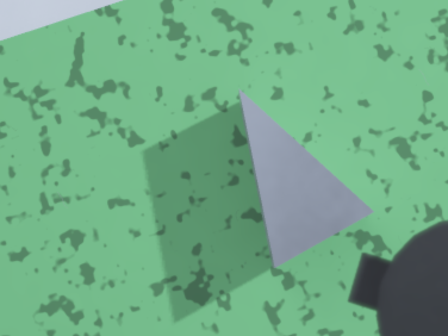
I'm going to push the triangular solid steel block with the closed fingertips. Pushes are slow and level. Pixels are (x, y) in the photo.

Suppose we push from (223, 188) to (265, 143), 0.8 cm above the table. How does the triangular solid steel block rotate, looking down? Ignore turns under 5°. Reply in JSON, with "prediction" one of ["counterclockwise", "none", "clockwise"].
{"prediction": "clockwise"}
